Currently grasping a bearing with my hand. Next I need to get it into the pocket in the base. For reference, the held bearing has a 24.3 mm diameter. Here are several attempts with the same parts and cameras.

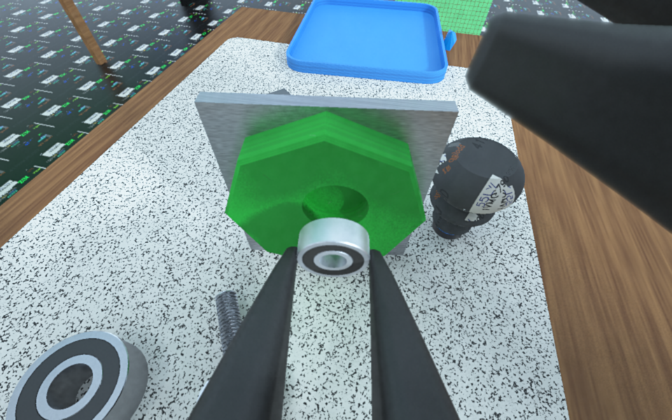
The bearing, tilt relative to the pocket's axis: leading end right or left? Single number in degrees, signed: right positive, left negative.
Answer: 0.0
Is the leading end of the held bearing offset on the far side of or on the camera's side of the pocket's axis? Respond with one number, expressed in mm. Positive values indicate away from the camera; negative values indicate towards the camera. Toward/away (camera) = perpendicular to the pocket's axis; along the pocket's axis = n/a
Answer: 0.0
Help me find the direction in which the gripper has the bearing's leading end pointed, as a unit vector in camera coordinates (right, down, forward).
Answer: [0.03, -0.78, 0.62]
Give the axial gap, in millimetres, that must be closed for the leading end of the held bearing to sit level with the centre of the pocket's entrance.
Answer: 13.5 mm

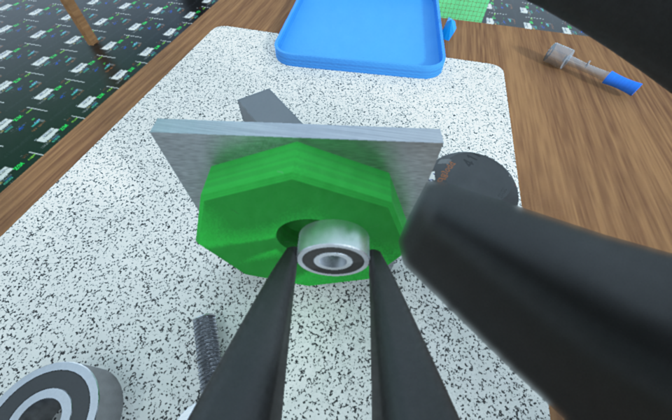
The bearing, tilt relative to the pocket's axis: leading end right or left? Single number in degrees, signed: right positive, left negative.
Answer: 0.0
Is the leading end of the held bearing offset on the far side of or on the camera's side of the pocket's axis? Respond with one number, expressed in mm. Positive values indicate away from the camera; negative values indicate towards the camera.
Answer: -1.5
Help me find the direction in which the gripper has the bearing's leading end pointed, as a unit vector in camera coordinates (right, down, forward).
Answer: [0.03, -0.82, 0.57]
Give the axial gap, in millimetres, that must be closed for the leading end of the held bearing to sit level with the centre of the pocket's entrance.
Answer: 0.2 mm

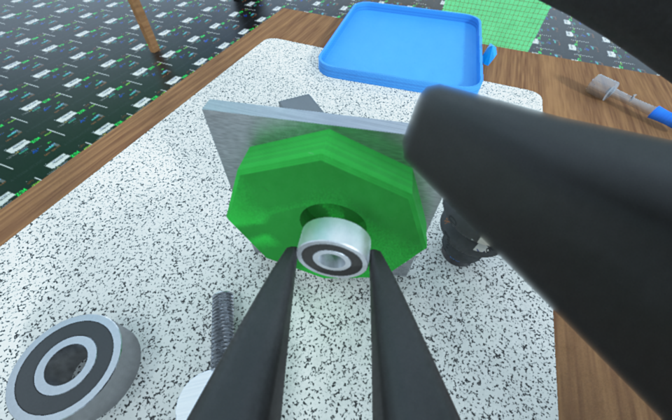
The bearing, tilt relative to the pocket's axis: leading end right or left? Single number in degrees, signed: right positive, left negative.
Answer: 0.0
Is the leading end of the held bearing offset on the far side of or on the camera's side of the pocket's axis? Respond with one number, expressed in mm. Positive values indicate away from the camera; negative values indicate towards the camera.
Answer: -2.7
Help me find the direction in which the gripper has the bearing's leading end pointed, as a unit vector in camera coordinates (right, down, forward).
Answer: [0.17, -0.77, 0.61]
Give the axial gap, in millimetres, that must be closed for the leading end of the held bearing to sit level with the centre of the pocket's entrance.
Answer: 7.1 mm

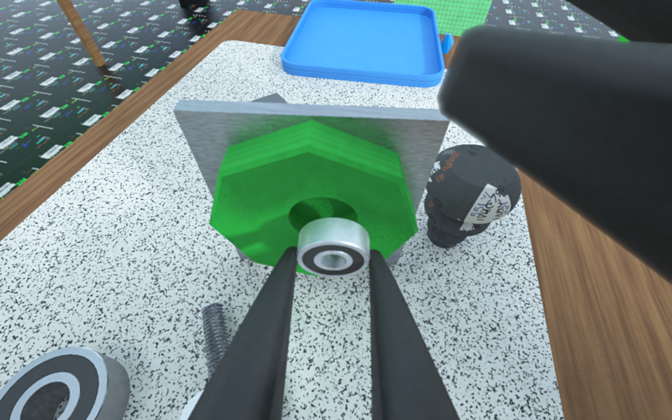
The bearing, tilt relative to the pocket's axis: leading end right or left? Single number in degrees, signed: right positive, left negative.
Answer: 0.0
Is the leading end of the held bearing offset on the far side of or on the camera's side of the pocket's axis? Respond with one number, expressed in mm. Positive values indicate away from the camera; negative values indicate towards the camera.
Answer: 0.8
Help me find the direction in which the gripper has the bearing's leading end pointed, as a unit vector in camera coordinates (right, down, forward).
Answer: [0.03, -0.78, 0.62]
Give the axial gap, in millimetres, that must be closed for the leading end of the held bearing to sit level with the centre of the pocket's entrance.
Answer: 7.3 mm

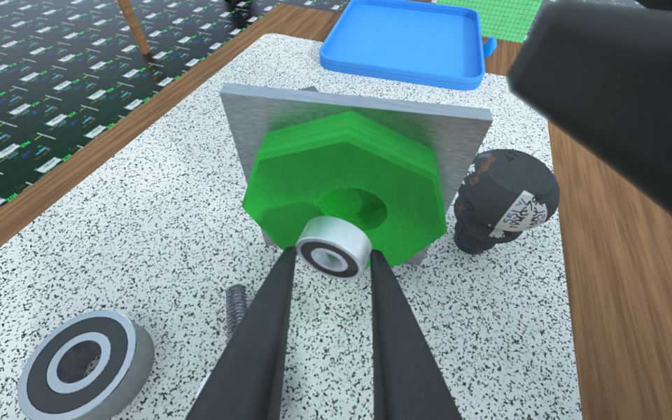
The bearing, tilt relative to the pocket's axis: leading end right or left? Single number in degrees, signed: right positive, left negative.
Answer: 12.2
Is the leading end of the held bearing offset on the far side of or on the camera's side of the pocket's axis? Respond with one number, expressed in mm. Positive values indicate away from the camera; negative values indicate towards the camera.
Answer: 2.5
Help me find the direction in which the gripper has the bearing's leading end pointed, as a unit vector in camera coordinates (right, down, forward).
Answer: [0.35, -0.73, 0.59]
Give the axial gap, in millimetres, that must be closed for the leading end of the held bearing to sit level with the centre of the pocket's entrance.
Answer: 11.1 mm

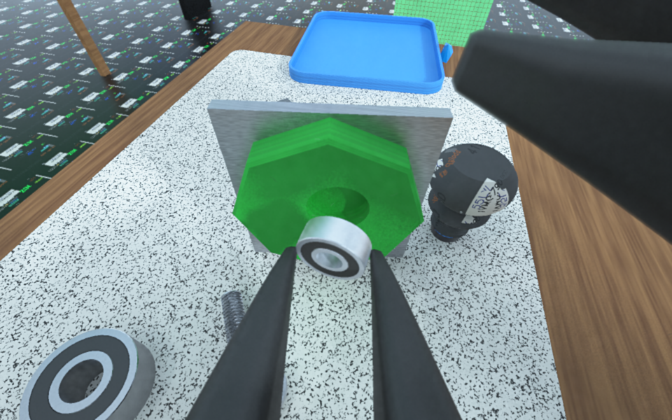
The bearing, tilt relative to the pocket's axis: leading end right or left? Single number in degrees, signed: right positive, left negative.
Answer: 16.9
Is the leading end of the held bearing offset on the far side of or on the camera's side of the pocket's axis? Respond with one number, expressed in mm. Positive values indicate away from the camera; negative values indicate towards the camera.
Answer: -4.3
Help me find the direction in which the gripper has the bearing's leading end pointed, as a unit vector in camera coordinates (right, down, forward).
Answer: [0.32, -0.73, 0.60]
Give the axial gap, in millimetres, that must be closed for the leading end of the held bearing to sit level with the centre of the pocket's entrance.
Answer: 17.2 mm

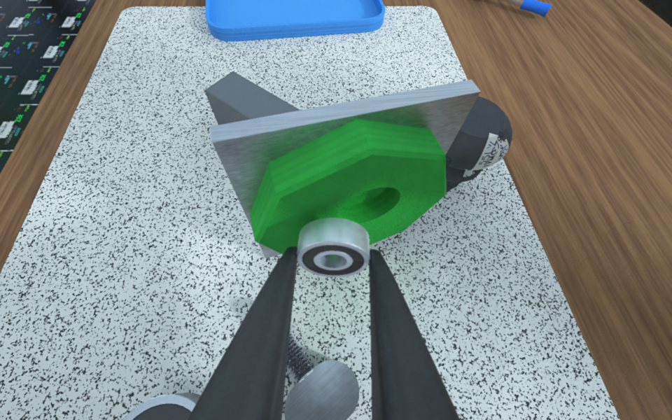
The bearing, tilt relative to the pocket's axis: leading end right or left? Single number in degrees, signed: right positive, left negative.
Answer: 16.1
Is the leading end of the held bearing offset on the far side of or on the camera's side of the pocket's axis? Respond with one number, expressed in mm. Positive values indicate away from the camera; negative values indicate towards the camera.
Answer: -5.2
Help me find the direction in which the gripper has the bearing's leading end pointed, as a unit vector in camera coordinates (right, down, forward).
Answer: [0.03, -0.78, 0.62]
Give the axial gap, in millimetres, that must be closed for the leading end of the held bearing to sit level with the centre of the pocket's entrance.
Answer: 9.2 mm

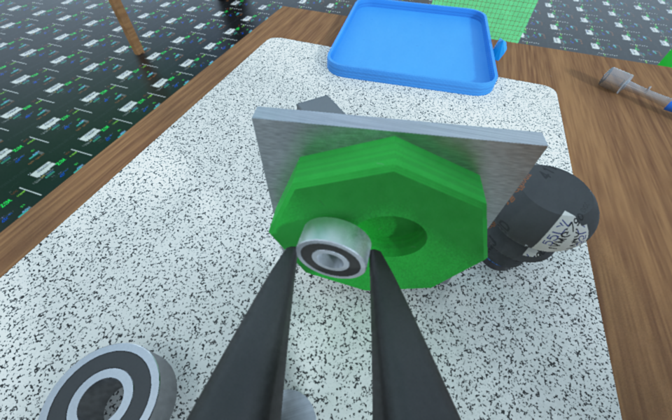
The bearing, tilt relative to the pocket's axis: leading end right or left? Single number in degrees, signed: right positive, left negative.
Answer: 7.5
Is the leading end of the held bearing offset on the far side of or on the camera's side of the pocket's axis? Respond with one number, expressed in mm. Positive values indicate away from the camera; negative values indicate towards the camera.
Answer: 0.7
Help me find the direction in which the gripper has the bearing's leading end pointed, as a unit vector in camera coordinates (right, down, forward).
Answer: [0.25, -0.76, 0.59]
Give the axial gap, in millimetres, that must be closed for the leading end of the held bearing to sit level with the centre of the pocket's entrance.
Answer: 1.7 mm
